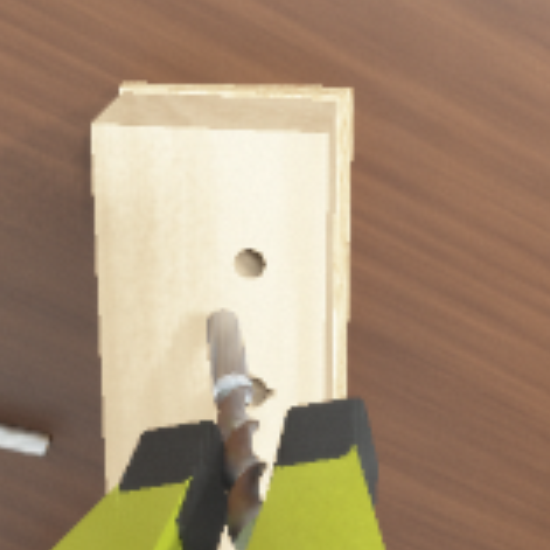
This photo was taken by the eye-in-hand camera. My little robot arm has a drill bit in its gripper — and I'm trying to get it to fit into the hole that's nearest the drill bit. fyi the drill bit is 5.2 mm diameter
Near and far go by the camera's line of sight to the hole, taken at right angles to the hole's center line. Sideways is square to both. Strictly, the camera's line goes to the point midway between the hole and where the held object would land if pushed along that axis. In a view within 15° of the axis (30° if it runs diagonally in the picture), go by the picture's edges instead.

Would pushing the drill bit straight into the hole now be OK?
No. Swing the drill bit's rear end 8 deg left and 13 deg away from the camera, pivoting on its leading end. Shift the drill bit 0.7 mm right and 1.1 mm away from the camera. Then slide it straight in.
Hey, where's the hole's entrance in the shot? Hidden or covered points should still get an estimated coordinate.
(249, 263)
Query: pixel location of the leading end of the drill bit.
(222, 324)
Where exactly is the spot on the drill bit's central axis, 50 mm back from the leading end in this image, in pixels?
(240, 441)
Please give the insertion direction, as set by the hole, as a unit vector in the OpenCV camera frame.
[-0.01, -0.29, 0.96]
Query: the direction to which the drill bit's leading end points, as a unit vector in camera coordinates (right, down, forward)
[-0.22, -0.13, 0.97]
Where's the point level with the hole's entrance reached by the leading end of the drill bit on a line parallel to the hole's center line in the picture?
(248, 257)
